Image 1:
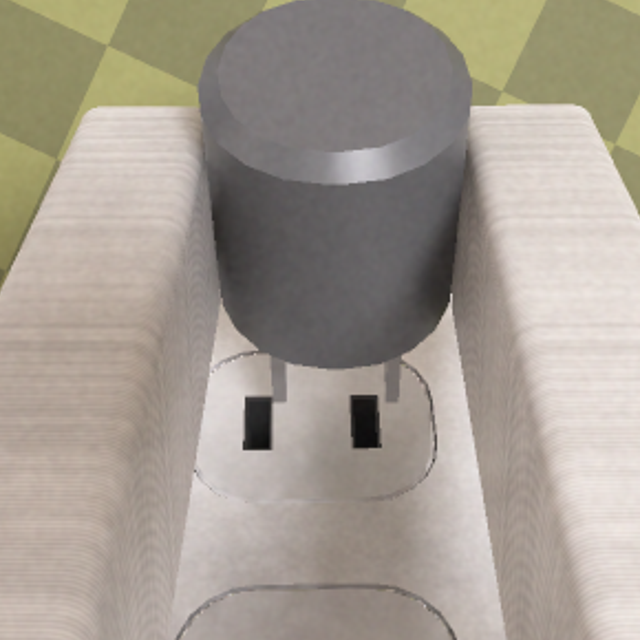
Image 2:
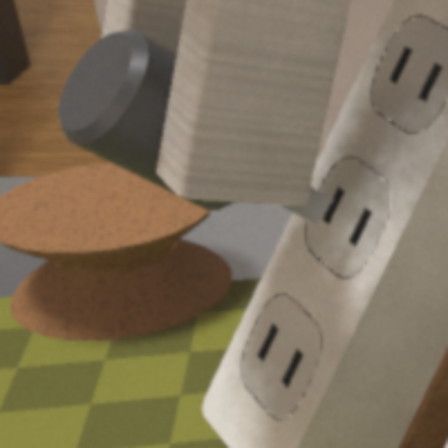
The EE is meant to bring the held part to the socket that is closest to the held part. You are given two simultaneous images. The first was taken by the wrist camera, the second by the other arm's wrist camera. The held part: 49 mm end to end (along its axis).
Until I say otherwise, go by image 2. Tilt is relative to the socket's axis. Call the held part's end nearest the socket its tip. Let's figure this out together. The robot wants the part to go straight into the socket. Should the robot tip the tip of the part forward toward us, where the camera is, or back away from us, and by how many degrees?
Forward toward us, 2 degrees.
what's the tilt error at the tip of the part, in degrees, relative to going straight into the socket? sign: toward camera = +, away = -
-2°
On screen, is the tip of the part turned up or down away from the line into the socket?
down
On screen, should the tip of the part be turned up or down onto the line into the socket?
up
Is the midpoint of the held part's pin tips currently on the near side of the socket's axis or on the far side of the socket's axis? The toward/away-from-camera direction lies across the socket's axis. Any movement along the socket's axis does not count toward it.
Far side
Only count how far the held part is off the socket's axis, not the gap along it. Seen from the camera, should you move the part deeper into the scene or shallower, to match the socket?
Shallower
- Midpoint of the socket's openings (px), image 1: (311, 421)
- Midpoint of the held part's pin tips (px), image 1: (335, 380)
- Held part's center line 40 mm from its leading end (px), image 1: (334, 142)
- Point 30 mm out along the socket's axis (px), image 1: (309, 232)
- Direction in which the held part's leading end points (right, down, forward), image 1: [0.03, 0.68, 0.74]
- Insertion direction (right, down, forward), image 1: [0.02, 0.78, 0.62]
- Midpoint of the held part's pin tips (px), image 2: (311, 199)
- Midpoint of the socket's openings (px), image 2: (346, 216)
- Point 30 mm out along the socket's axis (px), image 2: (216, 172)
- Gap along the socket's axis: 7 mm
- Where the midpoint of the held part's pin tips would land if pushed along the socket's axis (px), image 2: (341, 210)
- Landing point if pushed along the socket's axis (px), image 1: (335, 423)
